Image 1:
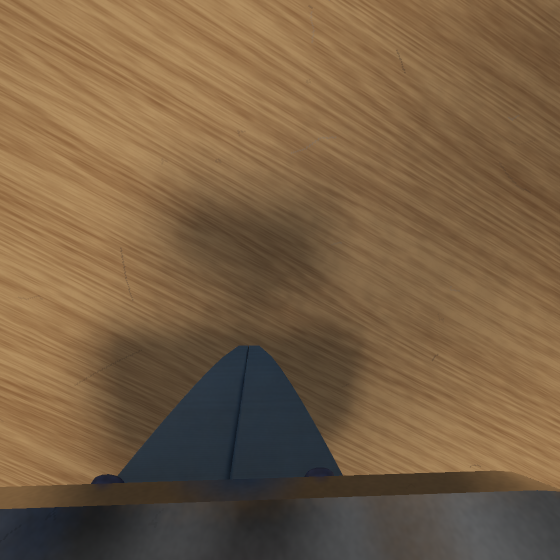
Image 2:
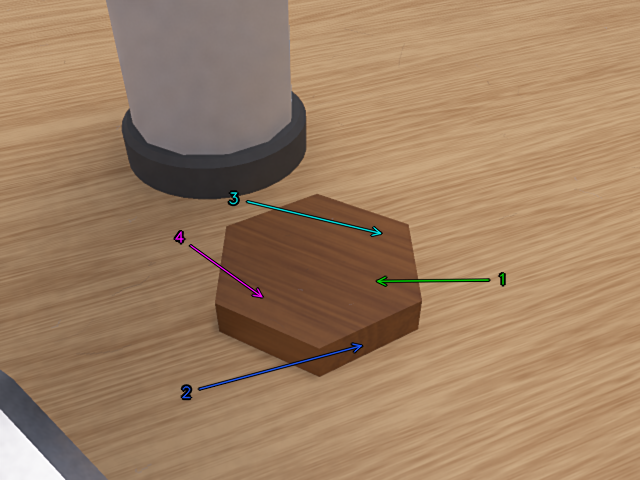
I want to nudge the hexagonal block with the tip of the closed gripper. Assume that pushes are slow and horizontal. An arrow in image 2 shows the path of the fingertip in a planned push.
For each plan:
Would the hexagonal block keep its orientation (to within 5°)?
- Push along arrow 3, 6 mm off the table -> No
